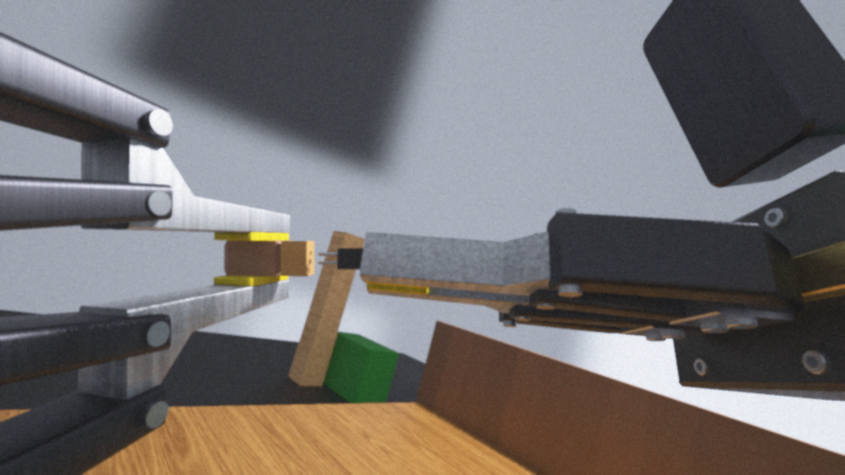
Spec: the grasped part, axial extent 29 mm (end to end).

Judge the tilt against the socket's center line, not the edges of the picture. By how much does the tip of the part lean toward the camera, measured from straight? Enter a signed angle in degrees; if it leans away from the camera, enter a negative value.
-9°

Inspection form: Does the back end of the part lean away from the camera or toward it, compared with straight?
The back end leans 9° toward the camera.
